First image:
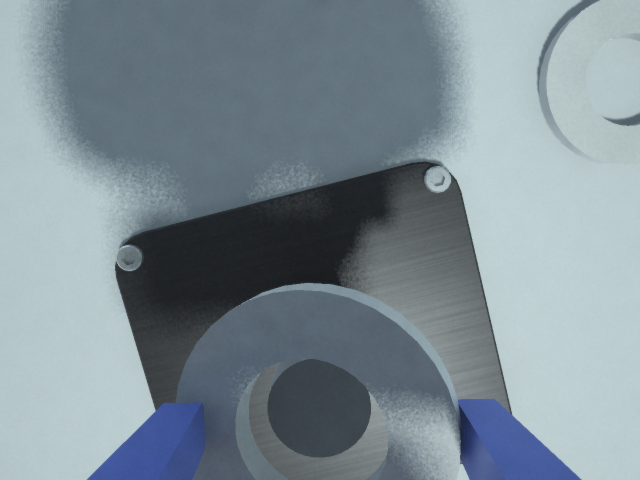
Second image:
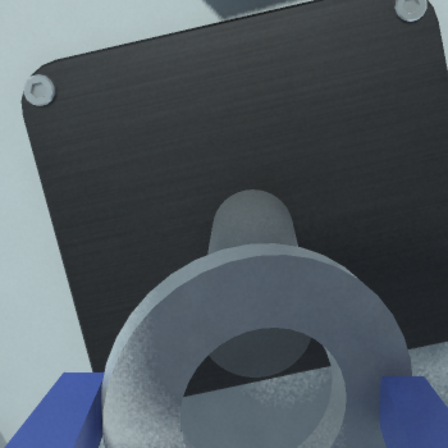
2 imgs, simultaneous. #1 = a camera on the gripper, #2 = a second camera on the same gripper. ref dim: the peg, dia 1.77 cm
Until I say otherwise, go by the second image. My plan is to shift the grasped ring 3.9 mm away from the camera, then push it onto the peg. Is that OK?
No. That move goes the wrong way. Tilt the grasped ring's tail end 14° left, pivoting on its leading end. Move the grasped ring 3.9 mm toward the camera. Then push it straight on.
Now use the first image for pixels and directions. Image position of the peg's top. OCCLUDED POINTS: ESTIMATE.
[319, 408]
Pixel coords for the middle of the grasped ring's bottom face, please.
[318, 419]
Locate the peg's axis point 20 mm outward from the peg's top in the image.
[317, 465]
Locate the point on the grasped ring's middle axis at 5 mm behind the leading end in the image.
[309, 434]
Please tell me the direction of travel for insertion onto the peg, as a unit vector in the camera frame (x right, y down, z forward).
[0.01, -0.11, 0.99]
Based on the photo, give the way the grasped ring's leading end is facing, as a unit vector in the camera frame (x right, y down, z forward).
[0.24, -0.11, 0.96]
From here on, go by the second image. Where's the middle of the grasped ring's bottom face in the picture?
[254, 390]
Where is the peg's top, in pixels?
[255, 322]
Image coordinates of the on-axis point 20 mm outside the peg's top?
[256, 384]
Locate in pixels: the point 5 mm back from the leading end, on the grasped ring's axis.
[264, 408]
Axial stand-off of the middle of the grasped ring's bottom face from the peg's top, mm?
13.8 mm
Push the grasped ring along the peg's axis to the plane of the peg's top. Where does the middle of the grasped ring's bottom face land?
[254, 347]
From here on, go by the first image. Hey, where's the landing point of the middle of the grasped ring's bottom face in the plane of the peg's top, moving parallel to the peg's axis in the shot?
[319, 386]
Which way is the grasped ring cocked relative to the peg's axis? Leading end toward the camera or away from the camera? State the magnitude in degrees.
1° toward
